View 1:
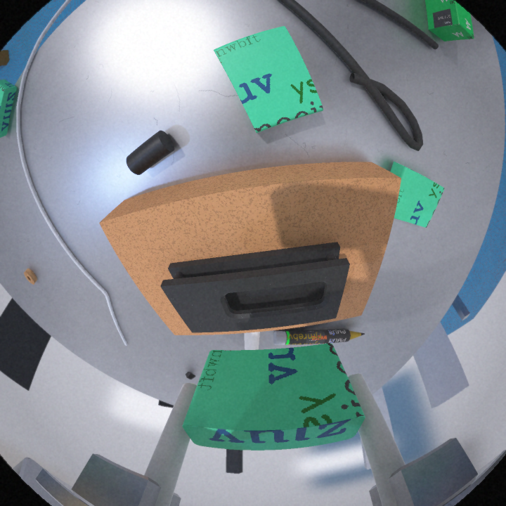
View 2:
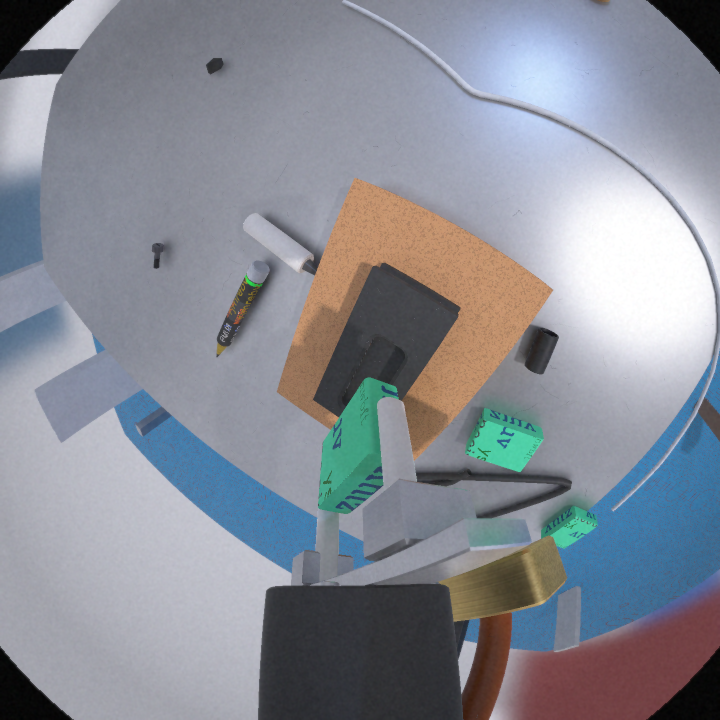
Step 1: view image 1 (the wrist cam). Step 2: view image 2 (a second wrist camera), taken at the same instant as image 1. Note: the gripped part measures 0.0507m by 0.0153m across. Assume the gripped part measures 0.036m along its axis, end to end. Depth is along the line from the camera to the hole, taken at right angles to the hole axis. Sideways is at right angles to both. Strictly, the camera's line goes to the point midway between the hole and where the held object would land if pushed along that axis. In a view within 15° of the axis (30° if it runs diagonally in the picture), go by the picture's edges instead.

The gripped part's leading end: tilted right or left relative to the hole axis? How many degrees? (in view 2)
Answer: Left, 26 degrees
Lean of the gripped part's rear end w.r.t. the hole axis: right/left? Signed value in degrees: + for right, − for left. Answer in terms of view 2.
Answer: 26
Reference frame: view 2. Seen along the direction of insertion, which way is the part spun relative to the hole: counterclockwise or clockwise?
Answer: It's spun clockwise.
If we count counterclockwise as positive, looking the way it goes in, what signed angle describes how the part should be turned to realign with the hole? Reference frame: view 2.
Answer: 3°
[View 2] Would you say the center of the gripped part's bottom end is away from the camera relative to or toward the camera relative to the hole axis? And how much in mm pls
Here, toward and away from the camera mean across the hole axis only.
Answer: Toward, 5.3 mm
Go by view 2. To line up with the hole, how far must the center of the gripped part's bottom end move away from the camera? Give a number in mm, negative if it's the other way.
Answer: 5.3
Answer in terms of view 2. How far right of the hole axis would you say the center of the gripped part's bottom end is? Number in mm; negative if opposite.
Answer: 5.9
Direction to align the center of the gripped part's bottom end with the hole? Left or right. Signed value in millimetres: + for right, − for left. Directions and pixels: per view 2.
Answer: -5.9
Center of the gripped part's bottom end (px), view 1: (271, 362)
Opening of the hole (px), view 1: (276, 302)
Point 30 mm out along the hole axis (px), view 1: (282, 353)
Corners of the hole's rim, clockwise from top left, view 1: (222, 296), (328, 282), (324, 306), (230, 317)
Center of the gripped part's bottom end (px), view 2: (356, 419)
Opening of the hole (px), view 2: (369, 381)
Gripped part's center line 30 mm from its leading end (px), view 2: (357, 475)
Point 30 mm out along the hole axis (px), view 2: (347, 410)
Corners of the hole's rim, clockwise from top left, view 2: (374, 334), (407, 354), (364, 421), (338, 403)
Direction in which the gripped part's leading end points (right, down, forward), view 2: [-0.02, -0.60, 0.80]
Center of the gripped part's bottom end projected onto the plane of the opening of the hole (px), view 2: (382, 381)
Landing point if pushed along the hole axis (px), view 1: (266, 296)
